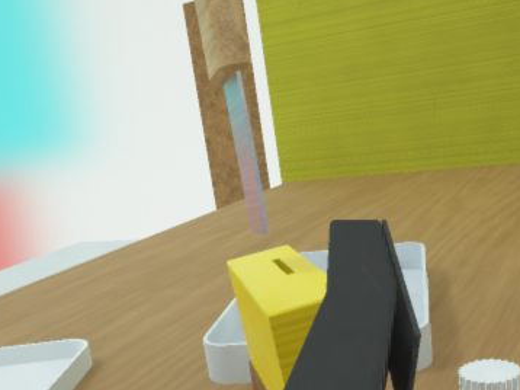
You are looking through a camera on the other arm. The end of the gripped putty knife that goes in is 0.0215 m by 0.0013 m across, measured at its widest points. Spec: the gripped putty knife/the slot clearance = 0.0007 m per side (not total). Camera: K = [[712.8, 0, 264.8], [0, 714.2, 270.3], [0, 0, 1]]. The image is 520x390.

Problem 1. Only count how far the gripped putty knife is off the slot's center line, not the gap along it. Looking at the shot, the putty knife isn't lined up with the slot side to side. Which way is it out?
Left
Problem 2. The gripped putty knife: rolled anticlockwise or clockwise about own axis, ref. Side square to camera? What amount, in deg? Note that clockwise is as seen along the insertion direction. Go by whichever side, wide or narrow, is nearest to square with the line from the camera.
12° anticlockwise
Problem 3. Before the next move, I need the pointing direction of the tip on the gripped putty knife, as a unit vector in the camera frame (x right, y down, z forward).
[0.19, 0.98, 0.10]
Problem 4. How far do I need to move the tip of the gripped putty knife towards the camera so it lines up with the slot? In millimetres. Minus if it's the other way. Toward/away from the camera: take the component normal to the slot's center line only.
0.4
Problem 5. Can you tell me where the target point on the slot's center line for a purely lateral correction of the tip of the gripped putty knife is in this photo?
(275, 231)
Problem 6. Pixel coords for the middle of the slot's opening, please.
(282, 266)
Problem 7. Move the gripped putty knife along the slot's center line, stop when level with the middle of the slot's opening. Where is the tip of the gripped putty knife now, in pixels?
(268, 269)
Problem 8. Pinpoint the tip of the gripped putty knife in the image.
(260, 234)
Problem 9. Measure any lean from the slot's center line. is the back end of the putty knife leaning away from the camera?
yes
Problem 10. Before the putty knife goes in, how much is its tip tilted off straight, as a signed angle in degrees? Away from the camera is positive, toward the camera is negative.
-9°
